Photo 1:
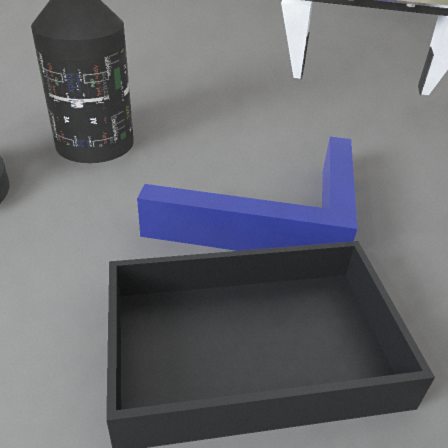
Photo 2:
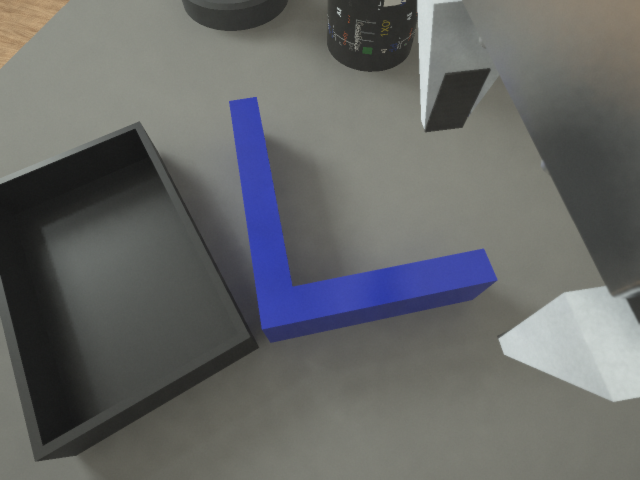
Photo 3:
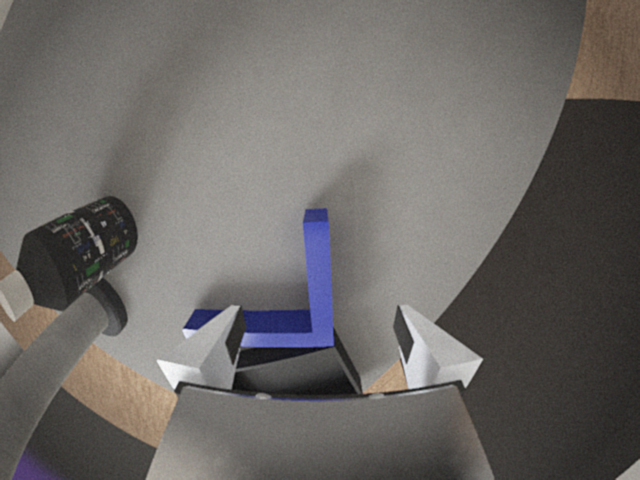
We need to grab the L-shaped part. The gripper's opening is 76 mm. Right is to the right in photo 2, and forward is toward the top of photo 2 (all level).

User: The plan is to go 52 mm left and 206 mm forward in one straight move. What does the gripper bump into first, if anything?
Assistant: The bottle
